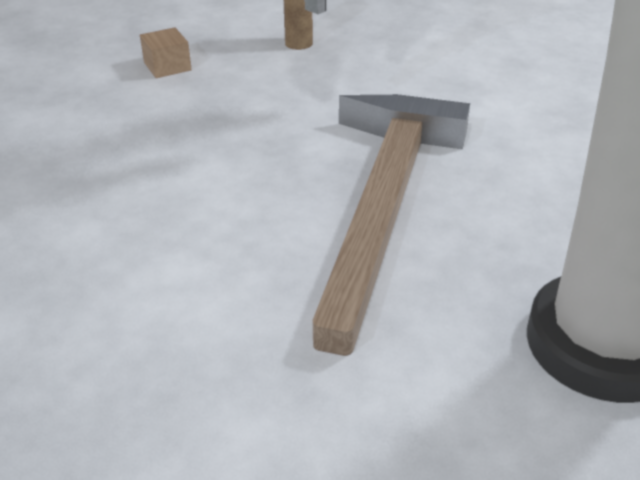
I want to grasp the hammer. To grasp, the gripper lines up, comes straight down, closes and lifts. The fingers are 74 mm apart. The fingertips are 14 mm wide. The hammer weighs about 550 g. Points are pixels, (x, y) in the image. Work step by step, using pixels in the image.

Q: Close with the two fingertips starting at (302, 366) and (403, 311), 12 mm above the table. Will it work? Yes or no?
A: Way in: clear.
The fingers overlap it by 8 mm from their tips.
They meet a corner or a slope.
That's too steep for friction to hold.
Answer: No
